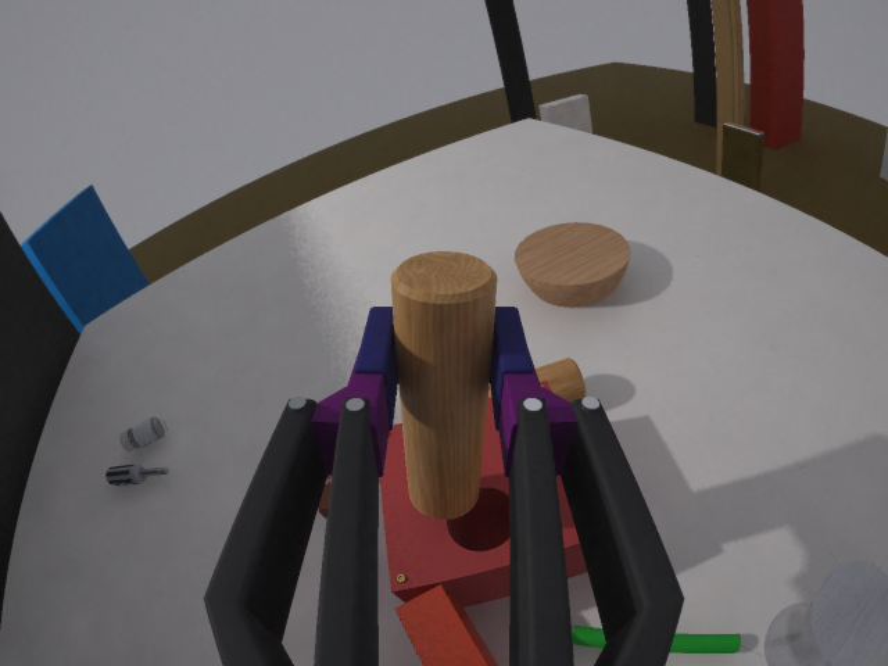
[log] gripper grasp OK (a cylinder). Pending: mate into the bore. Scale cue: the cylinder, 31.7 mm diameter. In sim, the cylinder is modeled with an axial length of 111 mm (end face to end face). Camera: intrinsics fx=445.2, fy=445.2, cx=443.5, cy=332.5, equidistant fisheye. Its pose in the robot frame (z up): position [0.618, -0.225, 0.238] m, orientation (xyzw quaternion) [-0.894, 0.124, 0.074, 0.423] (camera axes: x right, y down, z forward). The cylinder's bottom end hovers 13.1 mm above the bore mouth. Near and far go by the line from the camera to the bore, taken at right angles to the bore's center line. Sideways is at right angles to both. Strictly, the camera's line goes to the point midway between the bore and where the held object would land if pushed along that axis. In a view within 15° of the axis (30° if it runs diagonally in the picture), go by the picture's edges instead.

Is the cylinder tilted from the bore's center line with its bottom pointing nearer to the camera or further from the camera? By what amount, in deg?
Nearer, 0.6°

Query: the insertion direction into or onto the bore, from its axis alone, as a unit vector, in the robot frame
[0.00, 0.00, -1.00]

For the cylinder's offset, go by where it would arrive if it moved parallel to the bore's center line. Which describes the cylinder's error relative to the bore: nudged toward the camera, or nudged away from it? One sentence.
It's nudged away from the camera.

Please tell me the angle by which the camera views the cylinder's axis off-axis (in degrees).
34.6°

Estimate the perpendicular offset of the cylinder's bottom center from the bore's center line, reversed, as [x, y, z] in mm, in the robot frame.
[13.2, -11.3, 0.0]

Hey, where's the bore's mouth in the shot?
[482, 518]

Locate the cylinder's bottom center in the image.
[443, 492]

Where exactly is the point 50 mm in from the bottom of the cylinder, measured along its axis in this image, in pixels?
[443, 417]

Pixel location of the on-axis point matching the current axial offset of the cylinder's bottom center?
[477, 506]

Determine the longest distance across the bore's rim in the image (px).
72 px

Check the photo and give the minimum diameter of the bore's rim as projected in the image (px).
62 px

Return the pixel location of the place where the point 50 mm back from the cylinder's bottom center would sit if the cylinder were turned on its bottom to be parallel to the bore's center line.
[411, 429]

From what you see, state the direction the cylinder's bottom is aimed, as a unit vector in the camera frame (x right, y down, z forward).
[0.00, 0.82, 0.57]

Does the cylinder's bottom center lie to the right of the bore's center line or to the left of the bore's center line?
Left

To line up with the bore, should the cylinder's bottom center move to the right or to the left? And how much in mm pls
Right, 11 mm

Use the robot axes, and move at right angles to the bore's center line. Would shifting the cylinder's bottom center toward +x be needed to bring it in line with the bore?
Yes

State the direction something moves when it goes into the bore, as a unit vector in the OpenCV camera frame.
[0.24, 0.74, 0.63]

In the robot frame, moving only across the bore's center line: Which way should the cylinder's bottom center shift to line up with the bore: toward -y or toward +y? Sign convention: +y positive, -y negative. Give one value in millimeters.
-11
